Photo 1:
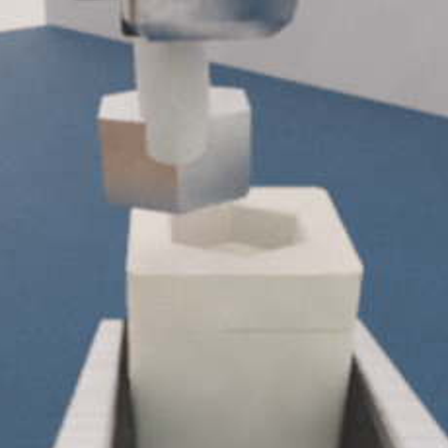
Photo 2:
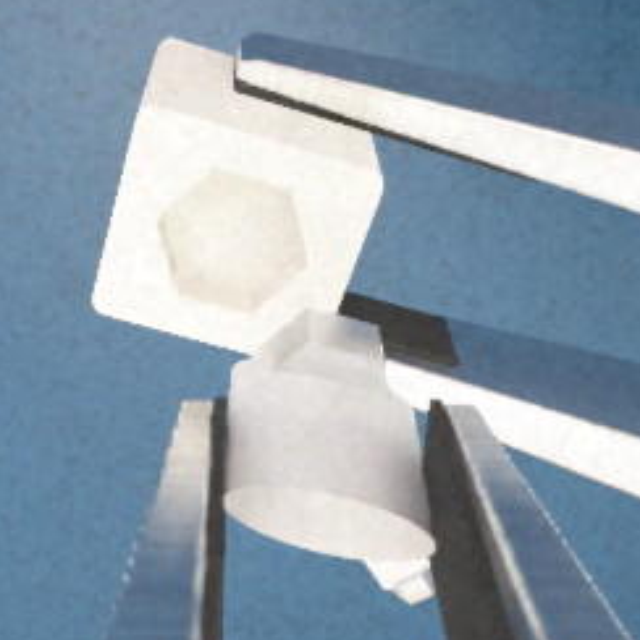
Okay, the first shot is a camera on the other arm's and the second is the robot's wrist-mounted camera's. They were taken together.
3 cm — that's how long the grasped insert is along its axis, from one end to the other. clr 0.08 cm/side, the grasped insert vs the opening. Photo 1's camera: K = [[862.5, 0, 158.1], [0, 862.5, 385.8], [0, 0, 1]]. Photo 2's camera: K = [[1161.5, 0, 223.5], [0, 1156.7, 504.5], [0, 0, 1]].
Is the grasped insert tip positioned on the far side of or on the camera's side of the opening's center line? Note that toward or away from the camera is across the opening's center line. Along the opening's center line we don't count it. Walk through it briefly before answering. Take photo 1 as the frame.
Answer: Photo 1: tip at (177, 188), opening at (236, 226)
Photo 2: tip at (322, 366), opening at (233, 245)
Let g be the gap along the axis, d the offset away from photo 1's camera, and s the offset to the right in photo 1
s ≈ -6.9 mm
In photo 1 it looks 3.8 mm out along the axis: 0.93 g + 0.36 d + 0.01 s = 3.8
In photo 2 it looks 11.2 mm across the axis (right is positive): -0.96 d + 0.29 s = 11.2
Solving: g = 9.5 mm, d = -13.8 mm
Answer: camera's side

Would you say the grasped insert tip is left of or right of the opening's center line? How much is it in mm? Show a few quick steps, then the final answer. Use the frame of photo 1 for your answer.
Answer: Tip at (177, 188), opening at (236, 226)
Gap along the axis ≈ 9.4 mm
Pushed straight in, it lands at (176, 270)
Its miss has a component of 58.4 px left
Scale that way ≈ 8.42 px/mm
Offset = 58.4 / 8.42 = 6.9 mm
Answer: 6.9 mm left
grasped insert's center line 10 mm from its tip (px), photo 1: (173, 92)
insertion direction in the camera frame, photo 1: [0.01, 0.85, 0.52]
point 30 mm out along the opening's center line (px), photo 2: (226, 363)
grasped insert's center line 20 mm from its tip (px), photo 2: (327, 464)
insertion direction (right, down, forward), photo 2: [0.03, -0.57, 0.82]
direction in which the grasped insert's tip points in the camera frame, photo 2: [0.04, -0.61, 0.79]
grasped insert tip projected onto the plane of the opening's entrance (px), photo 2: (318, 330)

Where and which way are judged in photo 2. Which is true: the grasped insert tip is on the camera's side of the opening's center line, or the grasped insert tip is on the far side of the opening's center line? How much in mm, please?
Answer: 11.6 mm to the far side
